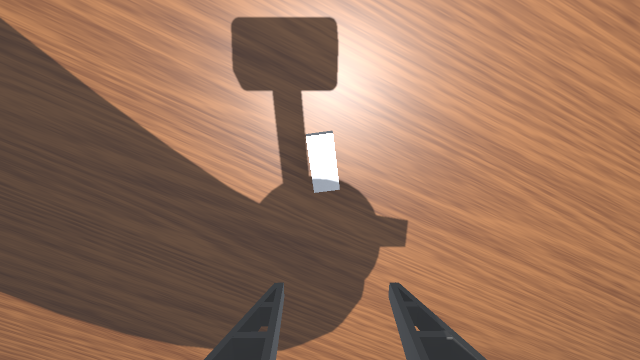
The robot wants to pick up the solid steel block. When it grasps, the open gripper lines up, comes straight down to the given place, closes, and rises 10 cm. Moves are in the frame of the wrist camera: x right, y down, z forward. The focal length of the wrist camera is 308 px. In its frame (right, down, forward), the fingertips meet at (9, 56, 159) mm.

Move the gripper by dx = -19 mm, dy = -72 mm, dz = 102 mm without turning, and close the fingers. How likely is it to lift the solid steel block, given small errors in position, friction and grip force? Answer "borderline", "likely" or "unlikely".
likely

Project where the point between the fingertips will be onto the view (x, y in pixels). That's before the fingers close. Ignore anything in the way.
(307, 161)

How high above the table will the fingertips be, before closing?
5 mm
